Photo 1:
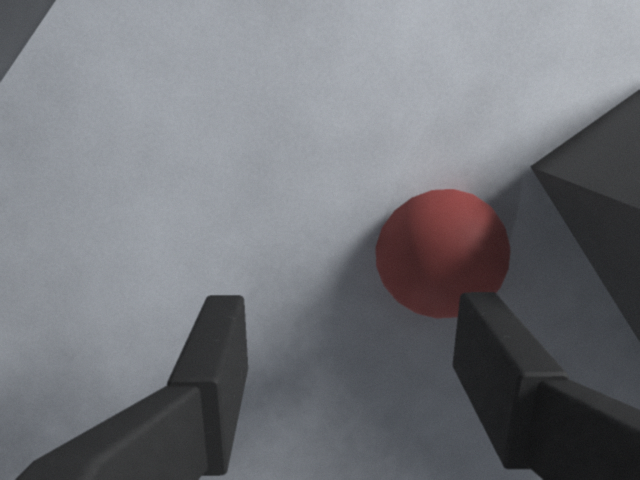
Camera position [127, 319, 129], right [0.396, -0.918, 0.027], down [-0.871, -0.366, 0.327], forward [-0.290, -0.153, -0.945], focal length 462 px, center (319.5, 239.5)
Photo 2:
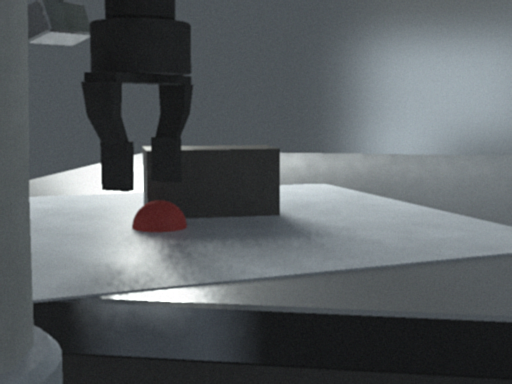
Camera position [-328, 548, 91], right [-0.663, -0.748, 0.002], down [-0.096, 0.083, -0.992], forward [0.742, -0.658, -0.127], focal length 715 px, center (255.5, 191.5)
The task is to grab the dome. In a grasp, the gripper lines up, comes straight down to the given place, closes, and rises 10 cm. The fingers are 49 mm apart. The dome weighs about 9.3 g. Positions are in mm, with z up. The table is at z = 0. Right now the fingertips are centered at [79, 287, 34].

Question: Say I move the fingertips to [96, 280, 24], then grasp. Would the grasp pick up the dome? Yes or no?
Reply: No

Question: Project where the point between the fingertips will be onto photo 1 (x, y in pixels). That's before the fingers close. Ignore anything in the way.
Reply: [404, 269]

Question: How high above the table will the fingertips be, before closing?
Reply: 24 mm

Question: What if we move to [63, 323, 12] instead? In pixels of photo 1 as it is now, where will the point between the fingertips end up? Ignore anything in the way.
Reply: [202, 297]

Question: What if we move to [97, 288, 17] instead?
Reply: [371, 243]

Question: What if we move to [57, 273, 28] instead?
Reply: [364, 406]

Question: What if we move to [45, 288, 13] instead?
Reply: [295, 390]

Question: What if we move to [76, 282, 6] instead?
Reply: [355, 301]
